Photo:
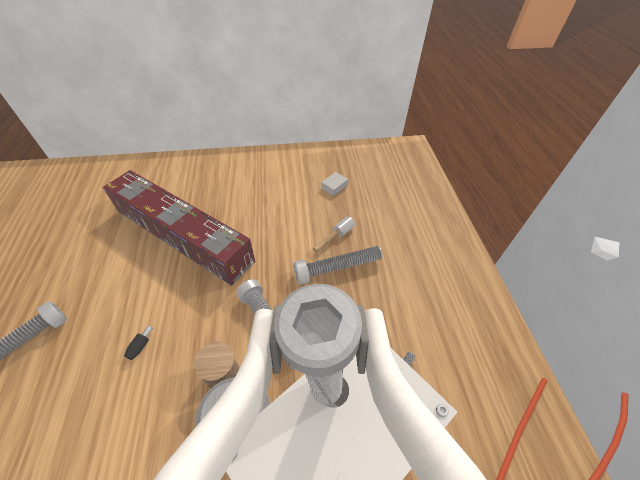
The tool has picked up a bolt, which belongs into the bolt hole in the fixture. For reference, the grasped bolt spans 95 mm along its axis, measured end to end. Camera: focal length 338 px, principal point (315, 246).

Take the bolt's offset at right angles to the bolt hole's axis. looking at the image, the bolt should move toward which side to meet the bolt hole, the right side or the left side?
the right side

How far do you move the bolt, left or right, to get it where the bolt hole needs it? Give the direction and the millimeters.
3.1 mm right

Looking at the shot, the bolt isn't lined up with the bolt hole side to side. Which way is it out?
Left

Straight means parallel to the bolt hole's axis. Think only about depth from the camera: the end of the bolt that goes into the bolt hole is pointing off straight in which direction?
Away from the camera

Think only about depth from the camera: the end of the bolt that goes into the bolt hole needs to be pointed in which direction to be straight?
Toward the camera

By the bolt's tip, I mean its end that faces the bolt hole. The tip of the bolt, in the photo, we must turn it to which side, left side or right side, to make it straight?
left
